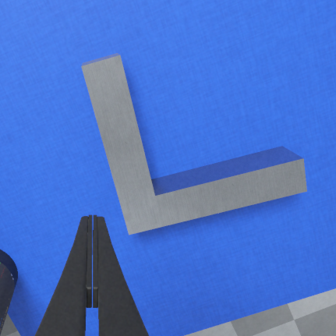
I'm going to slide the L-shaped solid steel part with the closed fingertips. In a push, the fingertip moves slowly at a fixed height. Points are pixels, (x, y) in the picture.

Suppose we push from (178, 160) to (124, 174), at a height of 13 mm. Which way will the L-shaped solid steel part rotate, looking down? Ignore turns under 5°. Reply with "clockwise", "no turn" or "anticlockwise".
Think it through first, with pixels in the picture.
In the picture, it goes mostly left.
The center of mass is at (169, 164).
The push's line passes through the center of mass.
Pushing left, through the center of mass, slides it with almost no turn.
Answer: no turn
